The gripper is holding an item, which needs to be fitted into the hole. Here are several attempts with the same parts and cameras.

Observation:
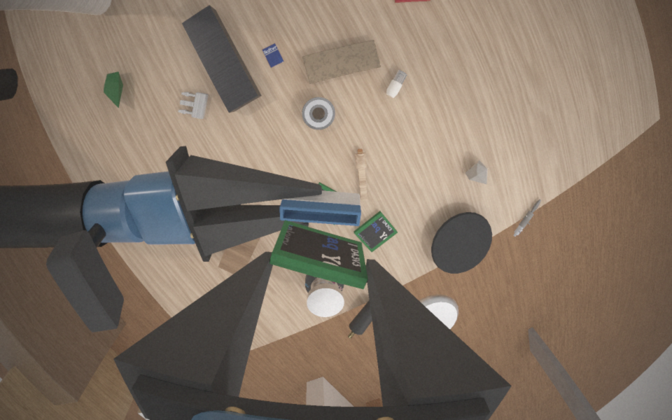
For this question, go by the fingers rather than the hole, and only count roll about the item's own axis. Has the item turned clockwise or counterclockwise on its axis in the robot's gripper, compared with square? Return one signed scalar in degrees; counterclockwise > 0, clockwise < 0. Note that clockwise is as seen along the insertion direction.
-13

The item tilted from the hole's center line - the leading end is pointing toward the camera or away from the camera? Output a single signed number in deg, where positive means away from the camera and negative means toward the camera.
+16

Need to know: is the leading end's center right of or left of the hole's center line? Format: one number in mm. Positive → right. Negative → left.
+2.3

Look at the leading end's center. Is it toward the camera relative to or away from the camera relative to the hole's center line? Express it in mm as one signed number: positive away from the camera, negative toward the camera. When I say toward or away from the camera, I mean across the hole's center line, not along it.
-0.3
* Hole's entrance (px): [319, 216]
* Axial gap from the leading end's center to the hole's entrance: 19.2 mm

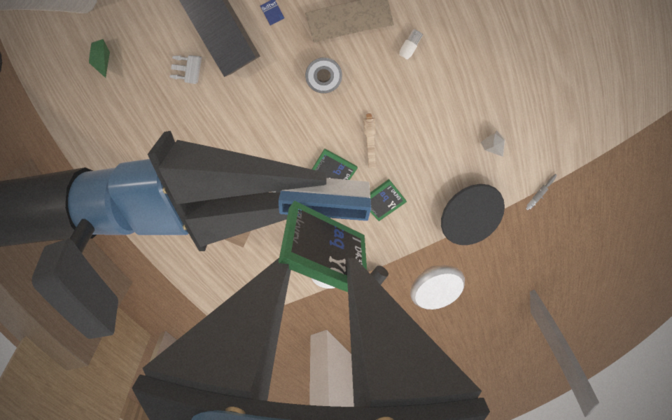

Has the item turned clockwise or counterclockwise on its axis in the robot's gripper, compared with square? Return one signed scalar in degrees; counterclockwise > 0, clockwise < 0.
-28

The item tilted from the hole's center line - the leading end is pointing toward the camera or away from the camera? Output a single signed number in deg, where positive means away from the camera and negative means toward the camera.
+5

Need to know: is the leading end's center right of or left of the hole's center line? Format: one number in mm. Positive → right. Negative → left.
+2.7

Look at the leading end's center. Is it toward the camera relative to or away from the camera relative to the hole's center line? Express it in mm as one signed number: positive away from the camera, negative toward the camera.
+5.3

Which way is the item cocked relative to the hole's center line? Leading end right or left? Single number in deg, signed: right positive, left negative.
-1
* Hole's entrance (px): [324, 211]
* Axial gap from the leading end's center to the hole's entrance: 3.1 mm

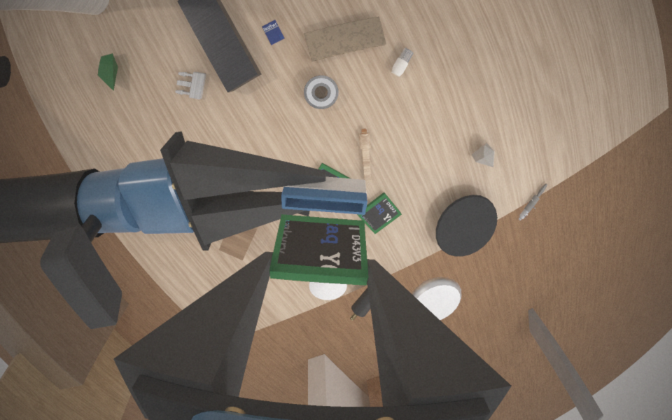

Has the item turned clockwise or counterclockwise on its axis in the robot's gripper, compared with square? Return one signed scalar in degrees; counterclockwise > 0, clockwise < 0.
0

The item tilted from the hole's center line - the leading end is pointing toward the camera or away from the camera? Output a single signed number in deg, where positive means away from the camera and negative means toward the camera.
0

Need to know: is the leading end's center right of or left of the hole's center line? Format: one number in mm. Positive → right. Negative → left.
0.0

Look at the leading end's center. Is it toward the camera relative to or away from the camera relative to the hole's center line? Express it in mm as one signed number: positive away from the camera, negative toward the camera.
0.0

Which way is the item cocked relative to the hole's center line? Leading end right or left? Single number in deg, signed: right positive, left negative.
0
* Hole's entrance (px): [323, 205]
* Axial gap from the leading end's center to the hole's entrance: 14.8 mm

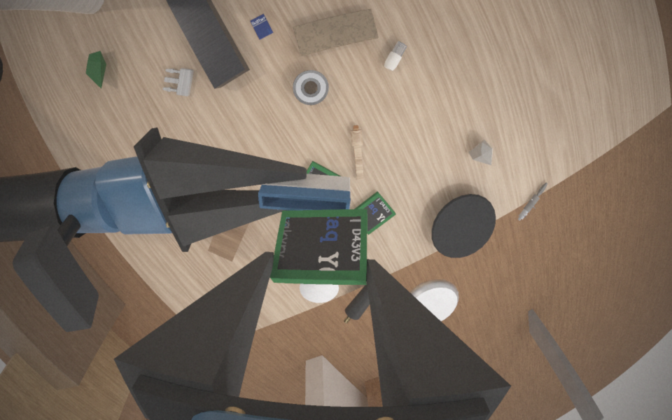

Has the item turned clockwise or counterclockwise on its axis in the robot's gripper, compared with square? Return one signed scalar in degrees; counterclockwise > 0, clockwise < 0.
+11

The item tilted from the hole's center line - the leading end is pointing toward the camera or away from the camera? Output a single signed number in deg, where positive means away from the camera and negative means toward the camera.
-15

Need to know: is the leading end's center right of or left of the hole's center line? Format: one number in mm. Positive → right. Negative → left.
+12.2

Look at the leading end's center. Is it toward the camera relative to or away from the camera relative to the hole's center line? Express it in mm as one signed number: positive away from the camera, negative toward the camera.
+0.3

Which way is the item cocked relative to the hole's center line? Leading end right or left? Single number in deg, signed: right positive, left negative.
+1
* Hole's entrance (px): [303, 204]
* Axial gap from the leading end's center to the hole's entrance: 5.1 mm

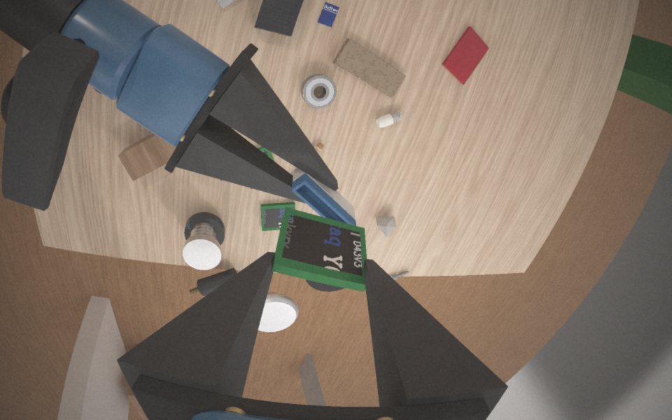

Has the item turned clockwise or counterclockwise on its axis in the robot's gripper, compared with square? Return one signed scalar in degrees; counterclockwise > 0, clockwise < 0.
-14

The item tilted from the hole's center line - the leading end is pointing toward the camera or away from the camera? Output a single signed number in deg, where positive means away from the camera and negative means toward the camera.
0

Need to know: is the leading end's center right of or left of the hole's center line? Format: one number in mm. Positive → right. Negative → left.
-1.1

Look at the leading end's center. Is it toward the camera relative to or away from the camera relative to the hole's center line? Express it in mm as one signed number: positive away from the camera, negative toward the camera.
-7.3

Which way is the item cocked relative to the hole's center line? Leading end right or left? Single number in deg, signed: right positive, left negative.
+3
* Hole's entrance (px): [325, 210]
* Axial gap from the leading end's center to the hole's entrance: 18.1 mm

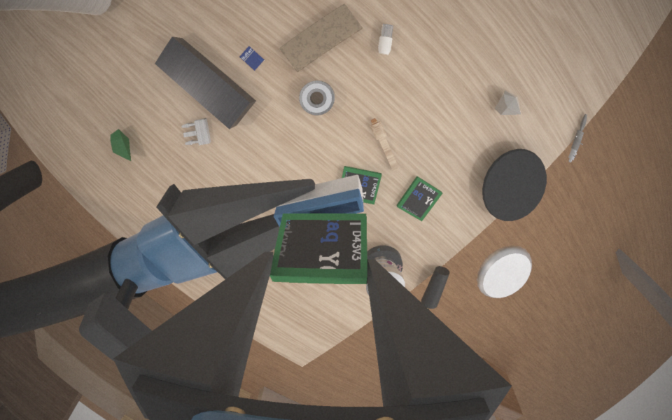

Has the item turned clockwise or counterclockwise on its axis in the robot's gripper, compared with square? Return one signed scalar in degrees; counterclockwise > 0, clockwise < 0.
+8

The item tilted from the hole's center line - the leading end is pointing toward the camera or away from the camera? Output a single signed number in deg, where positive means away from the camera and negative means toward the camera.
-7

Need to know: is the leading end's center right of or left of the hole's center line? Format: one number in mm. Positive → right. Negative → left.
+3.9

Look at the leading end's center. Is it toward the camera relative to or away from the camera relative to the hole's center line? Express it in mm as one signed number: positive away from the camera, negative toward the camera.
-1.5

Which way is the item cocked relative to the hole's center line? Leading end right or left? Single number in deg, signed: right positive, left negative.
+1
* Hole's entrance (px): [317, 214]
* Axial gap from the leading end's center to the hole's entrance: 3.8 mm
